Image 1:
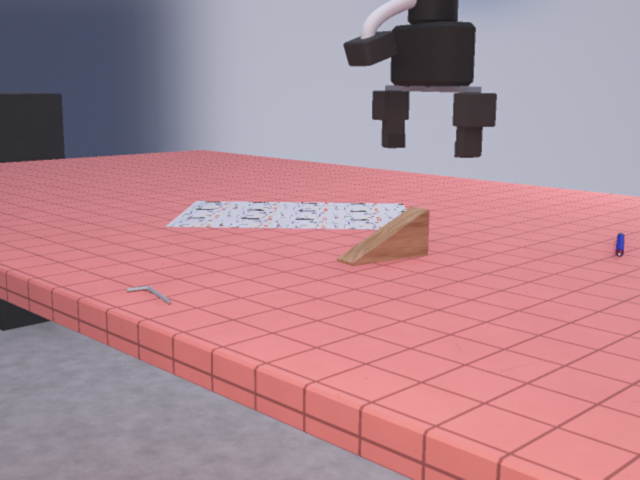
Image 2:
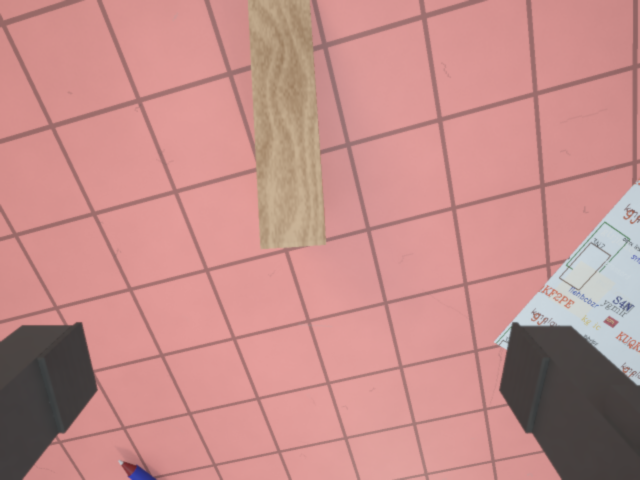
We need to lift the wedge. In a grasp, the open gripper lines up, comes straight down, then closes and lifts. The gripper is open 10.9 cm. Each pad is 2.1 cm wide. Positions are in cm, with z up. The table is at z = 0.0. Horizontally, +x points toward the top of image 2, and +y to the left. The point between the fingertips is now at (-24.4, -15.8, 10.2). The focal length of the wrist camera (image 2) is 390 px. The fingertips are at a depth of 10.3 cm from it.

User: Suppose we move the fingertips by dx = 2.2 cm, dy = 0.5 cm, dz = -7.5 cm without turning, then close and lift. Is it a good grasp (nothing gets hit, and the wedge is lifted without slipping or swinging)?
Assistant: Yes
